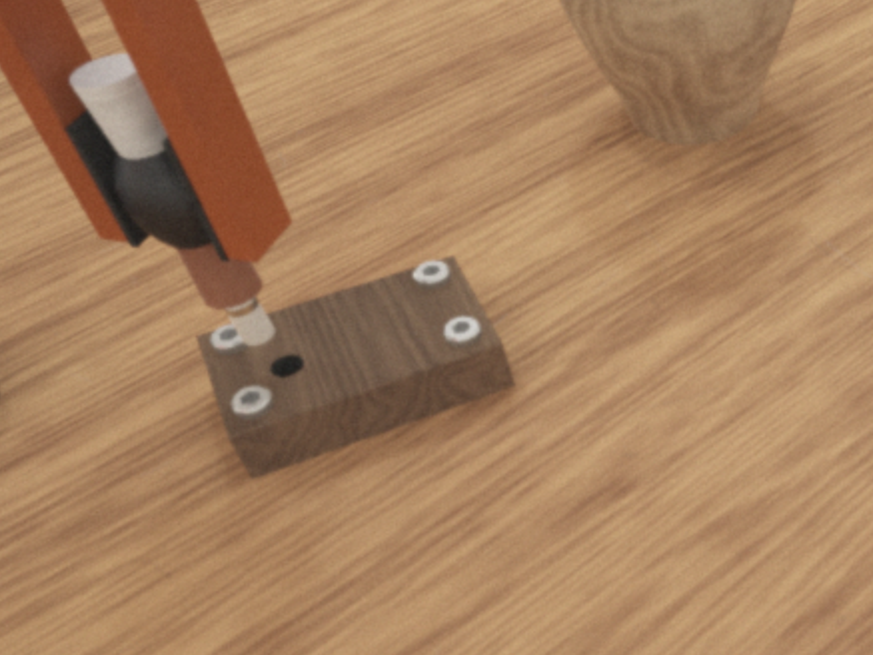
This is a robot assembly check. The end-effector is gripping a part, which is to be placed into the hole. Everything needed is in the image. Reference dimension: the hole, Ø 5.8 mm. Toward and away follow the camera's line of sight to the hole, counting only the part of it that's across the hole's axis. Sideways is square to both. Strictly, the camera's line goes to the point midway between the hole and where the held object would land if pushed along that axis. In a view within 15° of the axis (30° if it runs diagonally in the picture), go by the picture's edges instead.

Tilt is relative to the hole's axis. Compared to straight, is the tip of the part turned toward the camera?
Yes
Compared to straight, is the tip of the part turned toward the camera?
Yes
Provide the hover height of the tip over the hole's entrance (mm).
7.3 mm
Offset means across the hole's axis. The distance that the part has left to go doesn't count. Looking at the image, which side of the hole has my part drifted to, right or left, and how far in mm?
Left, 1.9 mm
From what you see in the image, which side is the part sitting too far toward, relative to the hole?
The left
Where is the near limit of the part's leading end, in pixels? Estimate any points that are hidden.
[262, 343]
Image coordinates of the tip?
[259, 335]
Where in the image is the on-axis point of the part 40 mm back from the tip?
[139, 127]
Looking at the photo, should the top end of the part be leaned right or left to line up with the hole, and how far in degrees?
Right, 3°
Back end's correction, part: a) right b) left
a
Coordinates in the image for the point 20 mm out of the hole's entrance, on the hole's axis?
[243, 277]
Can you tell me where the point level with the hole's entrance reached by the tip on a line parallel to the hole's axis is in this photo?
[274, 366]
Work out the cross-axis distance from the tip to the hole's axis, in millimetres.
2.2 mm
